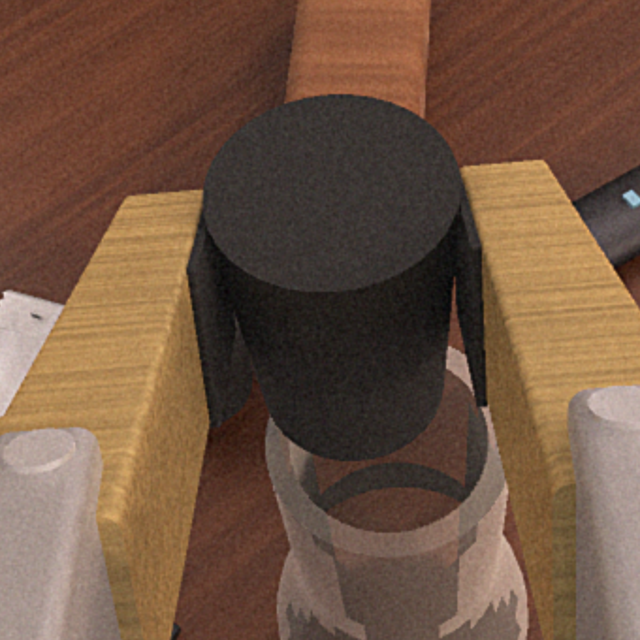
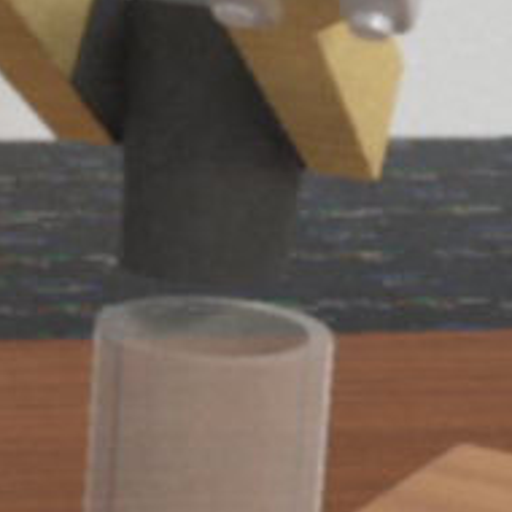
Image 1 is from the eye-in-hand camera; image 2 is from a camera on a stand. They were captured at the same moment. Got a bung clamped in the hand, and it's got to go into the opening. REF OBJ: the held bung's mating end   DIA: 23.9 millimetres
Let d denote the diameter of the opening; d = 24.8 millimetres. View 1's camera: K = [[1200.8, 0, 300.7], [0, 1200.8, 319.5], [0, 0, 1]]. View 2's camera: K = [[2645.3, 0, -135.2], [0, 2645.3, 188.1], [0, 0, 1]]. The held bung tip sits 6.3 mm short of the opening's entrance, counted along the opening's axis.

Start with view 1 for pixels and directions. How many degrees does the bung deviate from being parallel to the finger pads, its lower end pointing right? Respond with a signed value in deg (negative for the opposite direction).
0
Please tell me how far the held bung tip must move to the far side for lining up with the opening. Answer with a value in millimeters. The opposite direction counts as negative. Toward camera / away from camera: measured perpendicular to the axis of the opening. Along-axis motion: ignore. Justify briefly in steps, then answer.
View 1: lower end at (353, 381), opening at (388, 438)
View 2: lower end at (203, 269), opening at (213, 328)
Let g be the gap along the axis, d the offset away from view 1's camera, and s the offset to the right in view 1
s ≈ -3.5 mm
In view 1 it looks 7.3 mm out along the axis: 0.43 g + 0.9 d + 0.02 s = 7.3
In view 2 it looks 7.7 mm out along the axis: 0.96 g + 0.27 d - 0.08 s = 7.7
Solving: g = 6.3 mm, d = 5.2 mm
Final answer: -5.2
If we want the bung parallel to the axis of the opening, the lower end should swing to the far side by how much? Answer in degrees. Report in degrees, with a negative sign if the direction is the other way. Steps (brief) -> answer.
Lower end at (353, 381)
30 mm back along its center line: (334, 226)
If it were straight, that would be at (335, 240)
The difference has a component of 14.8 px to the far side
At about 8.07 px/mm, that's 14.8 / 8.07 = 1.8 mm
Its top leans asin(1.8 / 30) = 3° that way, so its lower end points to the near side
Final answer: +3
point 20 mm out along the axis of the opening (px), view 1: (381, 360)
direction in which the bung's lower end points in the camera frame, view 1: [0.10, 0.57, 0.82]
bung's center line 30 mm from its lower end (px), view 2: (222, 43)
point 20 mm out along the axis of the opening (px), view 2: (224, 179)
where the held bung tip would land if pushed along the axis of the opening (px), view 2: (200, 315)
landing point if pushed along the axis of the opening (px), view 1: (356, 404)
